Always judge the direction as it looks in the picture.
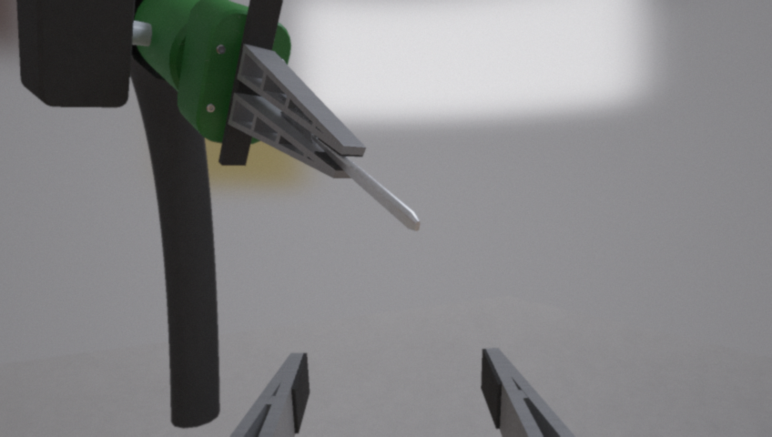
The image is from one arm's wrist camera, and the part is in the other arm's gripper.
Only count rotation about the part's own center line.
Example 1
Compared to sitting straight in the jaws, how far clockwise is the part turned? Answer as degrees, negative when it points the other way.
-27
